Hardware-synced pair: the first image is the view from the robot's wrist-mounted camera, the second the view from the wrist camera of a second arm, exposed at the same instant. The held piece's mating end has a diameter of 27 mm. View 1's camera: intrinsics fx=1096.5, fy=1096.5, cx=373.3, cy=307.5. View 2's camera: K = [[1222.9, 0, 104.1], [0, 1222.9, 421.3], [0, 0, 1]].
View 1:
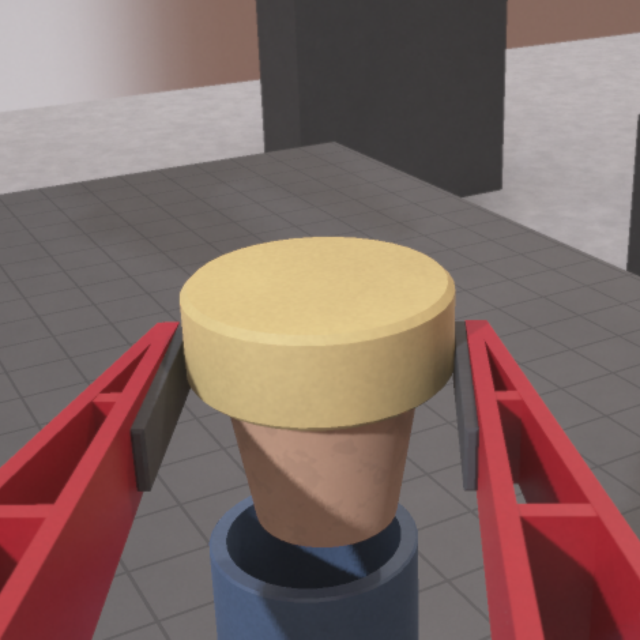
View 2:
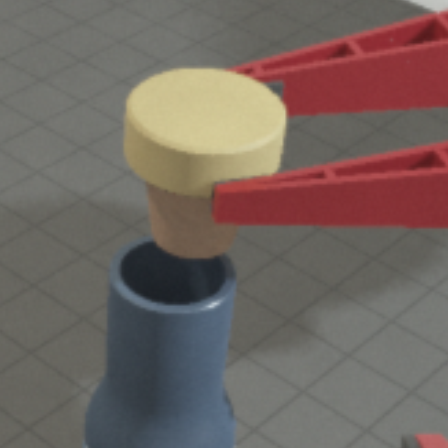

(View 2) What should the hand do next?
Shift the held piece 4 mm to the left and 5 mm nearer to the camera. Then guide it straight in.
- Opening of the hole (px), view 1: (314, 534)
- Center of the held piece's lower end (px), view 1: (327, 505)
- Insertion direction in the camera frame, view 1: [0.02, 0.92, 0.39]
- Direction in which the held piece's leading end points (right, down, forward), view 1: [0.02, 0.92, 0.40]
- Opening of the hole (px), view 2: (172, 271)
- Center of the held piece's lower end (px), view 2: (193, 233)
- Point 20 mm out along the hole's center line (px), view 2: (178, 206)
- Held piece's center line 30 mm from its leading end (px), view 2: (204, 130)
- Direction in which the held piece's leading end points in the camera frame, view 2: [-0.03, 0.71, 0.71]
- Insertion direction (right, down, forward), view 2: [-0.03, 0.71, 0.71]
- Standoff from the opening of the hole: 9 mm
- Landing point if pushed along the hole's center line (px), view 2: (190, 261)
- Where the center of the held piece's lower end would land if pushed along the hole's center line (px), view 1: (329, 555)
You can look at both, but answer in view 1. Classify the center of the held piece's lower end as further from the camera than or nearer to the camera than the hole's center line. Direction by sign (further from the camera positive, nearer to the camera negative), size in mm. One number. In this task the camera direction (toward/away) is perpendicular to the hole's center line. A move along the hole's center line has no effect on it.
-6
